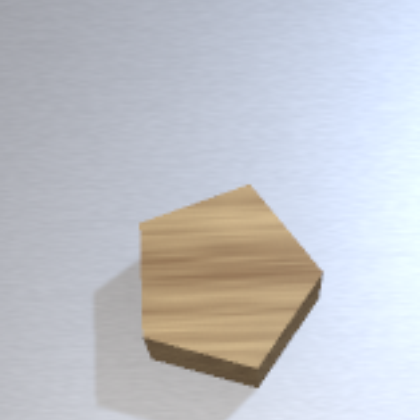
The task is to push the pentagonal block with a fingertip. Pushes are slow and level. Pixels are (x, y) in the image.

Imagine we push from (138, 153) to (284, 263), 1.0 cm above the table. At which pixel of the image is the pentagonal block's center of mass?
(224, 289)

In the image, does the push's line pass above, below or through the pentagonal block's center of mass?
Above it

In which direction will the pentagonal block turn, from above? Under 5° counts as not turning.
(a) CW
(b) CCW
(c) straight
a
